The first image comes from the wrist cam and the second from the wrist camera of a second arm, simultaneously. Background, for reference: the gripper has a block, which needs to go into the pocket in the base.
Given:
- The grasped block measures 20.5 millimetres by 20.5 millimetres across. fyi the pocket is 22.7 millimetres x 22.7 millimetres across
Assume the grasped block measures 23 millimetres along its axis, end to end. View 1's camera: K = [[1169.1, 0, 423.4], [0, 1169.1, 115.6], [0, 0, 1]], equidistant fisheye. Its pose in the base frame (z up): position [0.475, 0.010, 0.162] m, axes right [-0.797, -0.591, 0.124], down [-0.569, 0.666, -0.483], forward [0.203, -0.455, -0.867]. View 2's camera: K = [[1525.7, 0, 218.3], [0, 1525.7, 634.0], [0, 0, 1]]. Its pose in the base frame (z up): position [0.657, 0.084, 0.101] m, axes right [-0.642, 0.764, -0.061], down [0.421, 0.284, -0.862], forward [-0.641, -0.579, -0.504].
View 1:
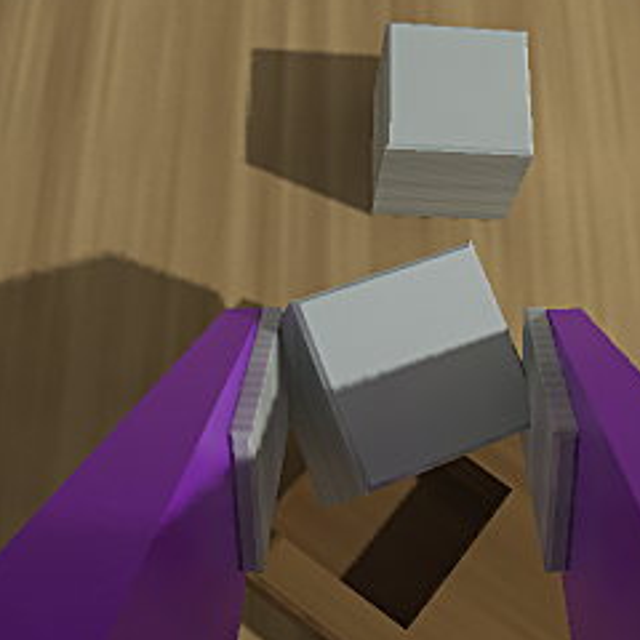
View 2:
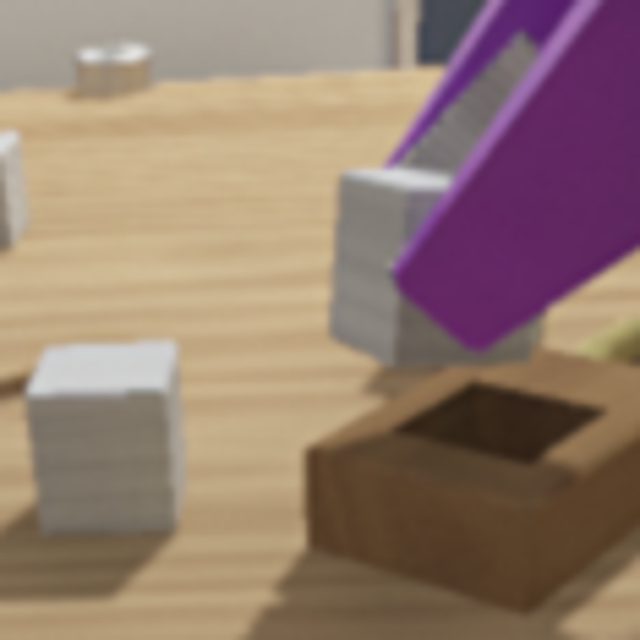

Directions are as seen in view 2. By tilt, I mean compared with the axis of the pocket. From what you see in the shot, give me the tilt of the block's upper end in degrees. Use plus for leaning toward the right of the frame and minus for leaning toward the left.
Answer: 5°

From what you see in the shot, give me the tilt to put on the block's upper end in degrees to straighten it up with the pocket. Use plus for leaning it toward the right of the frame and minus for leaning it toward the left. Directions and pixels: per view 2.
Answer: -5°

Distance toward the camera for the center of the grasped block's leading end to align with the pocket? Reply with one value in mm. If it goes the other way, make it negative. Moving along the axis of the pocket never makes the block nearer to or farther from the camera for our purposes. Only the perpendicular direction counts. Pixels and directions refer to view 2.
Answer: -4

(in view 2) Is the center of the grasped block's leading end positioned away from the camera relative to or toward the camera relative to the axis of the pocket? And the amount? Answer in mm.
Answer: 4 mm toward

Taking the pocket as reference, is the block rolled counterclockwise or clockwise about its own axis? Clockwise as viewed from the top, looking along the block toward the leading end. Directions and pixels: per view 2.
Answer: Clockwise

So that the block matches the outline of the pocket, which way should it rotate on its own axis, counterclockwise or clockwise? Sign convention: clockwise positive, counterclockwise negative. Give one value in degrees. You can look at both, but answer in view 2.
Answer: -29

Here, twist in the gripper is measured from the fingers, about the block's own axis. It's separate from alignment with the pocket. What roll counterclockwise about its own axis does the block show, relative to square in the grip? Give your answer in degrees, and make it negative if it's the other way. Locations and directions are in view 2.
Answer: 23

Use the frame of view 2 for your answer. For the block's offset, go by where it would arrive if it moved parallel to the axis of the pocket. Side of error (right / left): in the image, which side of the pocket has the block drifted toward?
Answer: Left

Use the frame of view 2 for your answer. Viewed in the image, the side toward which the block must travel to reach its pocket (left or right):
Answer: Right

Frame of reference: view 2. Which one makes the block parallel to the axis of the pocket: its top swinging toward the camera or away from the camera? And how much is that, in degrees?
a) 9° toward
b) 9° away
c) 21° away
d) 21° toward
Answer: a

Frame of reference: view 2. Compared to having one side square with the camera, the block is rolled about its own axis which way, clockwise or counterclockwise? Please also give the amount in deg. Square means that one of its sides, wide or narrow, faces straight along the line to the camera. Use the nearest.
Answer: 29° counterclockwise
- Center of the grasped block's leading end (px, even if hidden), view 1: (369, 399)
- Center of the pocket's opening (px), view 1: (388, 505)
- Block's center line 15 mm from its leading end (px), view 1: (402, 376)
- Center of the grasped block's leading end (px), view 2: (426, 351)
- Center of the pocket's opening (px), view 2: (499, 419)
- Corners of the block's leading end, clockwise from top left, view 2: (332, 340), (454, 336), (524, 364), (394, 369)
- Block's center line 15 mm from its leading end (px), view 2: (436, 239)
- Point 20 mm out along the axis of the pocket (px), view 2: (504, 282)
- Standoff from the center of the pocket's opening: 12 mm
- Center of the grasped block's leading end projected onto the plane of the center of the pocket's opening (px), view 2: (425, 431)
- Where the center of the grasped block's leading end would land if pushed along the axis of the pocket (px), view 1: (362, 422)
